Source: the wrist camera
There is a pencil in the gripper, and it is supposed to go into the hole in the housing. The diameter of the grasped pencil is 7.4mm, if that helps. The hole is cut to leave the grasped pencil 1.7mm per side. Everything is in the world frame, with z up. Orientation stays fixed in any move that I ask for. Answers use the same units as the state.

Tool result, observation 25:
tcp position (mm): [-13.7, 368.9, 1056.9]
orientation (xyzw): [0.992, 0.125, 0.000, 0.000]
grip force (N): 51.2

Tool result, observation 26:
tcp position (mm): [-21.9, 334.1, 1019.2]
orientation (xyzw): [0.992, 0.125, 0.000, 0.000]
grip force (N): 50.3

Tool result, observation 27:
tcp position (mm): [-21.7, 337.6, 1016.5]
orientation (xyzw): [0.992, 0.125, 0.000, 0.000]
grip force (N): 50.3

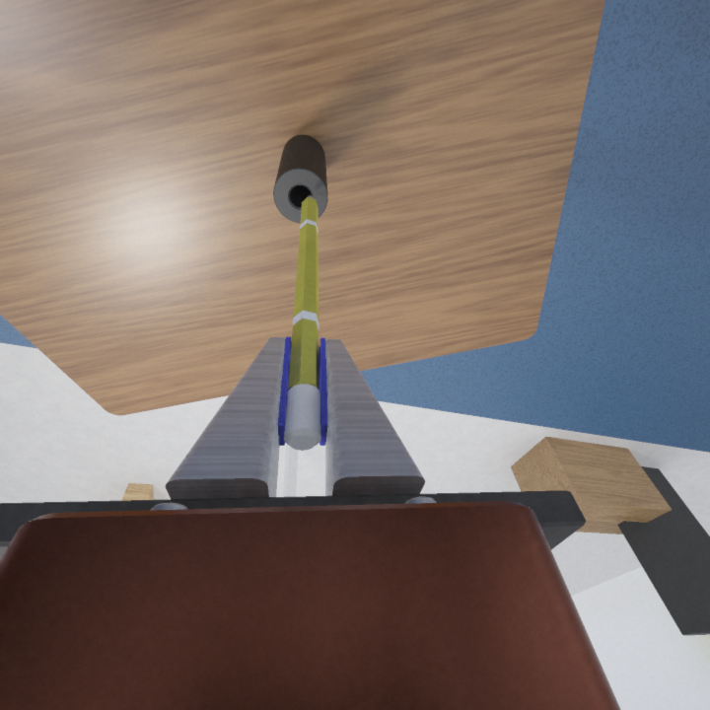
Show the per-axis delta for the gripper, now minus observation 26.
[0.2, 3.5, -2.7]

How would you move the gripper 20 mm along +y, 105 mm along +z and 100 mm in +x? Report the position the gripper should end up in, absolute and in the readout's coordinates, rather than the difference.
[78.3, 357.6, 1121.5]
